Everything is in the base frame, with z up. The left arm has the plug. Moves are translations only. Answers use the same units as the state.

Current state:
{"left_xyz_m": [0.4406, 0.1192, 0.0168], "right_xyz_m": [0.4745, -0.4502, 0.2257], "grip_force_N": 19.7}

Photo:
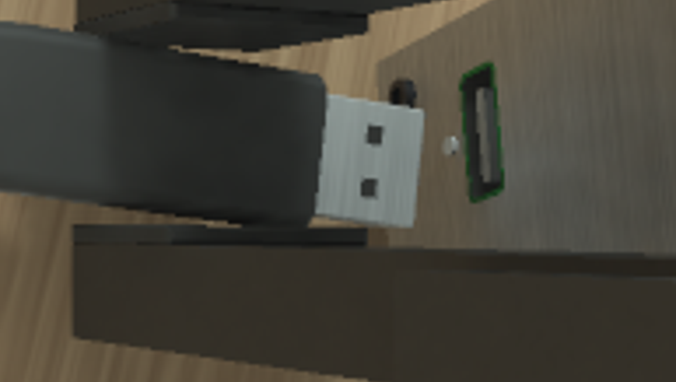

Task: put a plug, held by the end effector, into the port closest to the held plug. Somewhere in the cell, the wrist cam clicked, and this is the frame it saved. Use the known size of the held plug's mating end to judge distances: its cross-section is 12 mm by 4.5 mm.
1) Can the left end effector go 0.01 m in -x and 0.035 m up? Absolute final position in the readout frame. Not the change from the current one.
[0.4306, 0.1192, 0.0518]
